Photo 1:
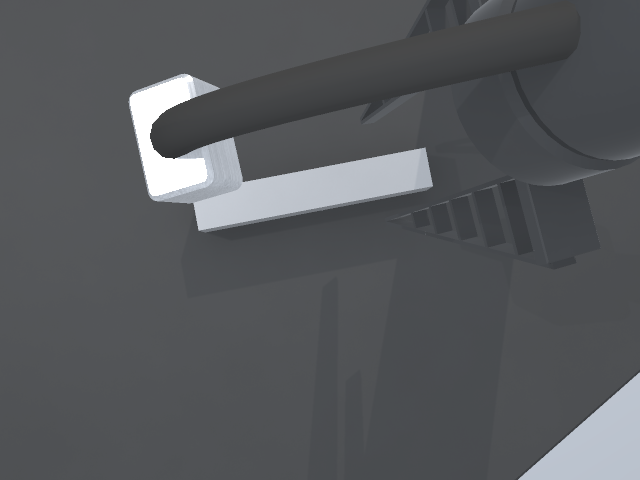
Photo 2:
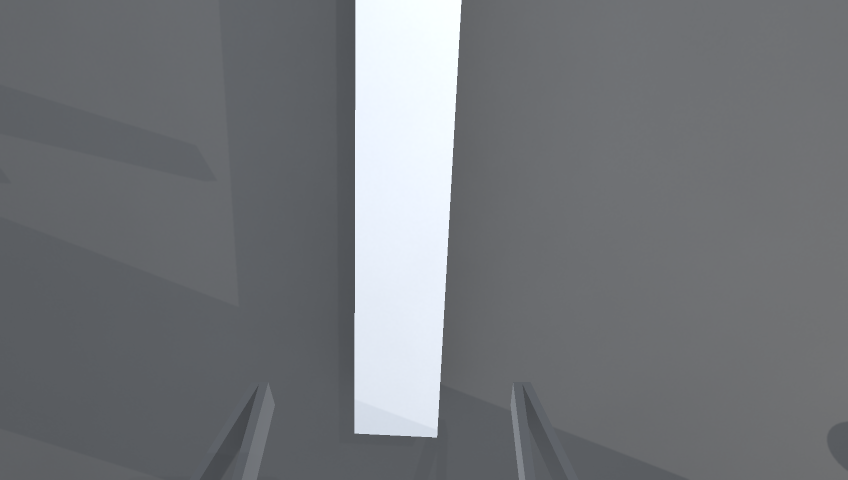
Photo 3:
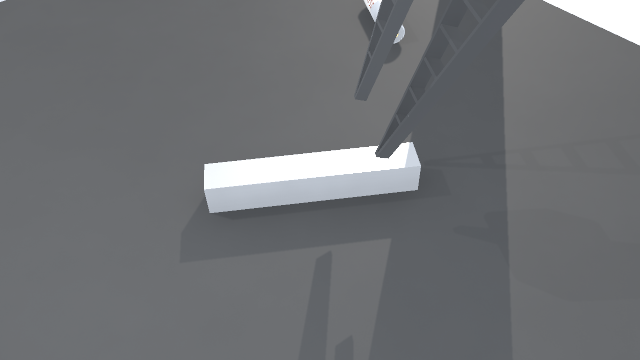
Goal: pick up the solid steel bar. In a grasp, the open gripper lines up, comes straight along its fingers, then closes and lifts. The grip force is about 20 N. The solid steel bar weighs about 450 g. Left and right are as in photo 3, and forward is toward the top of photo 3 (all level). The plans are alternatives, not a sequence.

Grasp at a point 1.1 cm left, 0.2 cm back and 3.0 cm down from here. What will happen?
It's held firmly, and lifts cleanly.

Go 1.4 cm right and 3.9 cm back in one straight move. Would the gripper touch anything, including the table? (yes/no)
no

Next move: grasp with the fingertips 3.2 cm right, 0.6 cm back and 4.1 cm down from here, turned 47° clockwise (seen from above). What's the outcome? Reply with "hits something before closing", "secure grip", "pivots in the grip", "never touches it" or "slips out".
slips out

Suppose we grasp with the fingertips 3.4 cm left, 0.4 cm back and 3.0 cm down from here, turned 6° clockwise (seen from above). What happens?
It's held firmly, and lifts cleanly.

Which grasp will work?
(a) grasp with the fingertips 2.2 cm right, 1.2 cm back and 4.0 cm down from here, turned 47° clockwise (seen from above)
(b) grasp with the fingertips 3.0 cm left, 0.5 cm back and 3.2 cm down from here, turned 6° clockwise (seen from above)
(b)

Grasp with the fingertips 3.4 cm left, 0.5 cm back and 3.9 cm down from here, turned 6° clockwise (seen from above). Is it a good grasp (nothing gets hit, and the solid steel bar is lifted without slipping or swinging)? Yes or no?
Yes

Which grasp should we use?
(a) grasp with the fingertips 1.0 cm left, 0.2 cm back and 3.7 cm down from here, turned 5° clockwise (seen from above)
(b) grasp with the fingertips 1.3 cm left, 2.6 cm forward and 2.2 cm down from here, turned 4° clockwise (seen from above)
(a)

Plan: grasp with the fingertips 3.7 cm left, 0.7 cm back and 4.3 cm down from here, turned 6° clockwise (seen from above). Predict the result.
It's held firmly, and lifts cleanly.
